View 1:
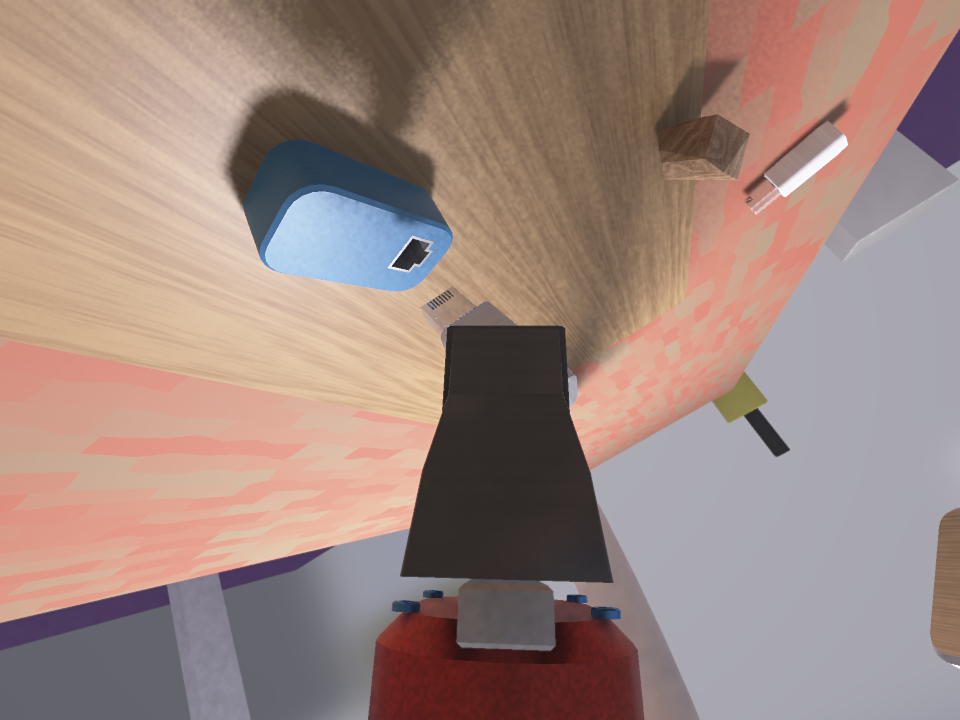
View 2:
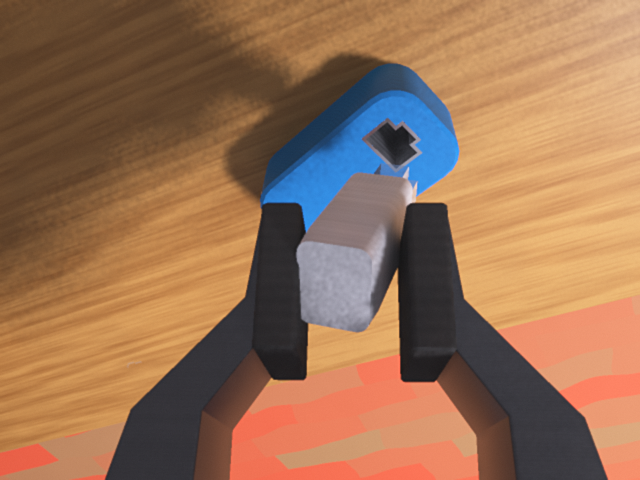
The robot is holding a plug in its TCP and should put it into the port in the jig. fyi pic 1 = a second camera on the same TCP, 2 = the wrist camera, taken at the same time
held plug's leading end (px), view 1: (439, 303)
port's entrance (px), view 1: (410, 254)
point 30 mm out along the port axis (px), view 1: (450, 329)
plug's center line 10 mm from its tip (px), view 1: (458, 321)
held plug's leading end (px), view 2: (393, 187)
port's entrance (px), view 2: (391, 145)
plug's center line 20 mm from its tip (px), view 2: (373, 220)
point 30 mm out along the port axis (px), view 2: (398, 212)
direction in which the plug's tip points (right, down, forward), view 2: [0.31, -0.42, 0.85]
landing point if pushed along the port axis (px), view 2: (389, 143)
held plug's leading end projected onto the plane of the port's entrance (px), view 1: (412, 253)
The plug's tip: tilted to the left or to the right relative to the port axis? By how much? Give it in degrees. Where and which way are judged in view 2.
14° right
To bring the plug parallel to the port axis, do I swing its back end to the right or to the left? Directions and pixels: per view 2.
right
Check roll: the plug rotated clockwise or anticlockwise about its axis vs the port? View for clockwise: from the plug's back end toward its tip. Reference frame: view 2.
clockwise
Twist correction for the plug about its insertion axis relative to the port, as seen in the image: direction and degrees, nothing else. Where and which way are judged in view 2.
counterclockwise 42°
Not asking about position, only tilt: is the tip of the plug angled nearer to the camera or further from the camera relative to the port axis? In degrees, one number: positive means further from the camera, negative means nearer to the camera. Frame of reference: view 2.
+15
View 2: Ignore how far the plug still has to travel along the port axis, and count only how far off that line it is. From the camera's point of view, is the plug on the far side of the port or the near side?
The near side
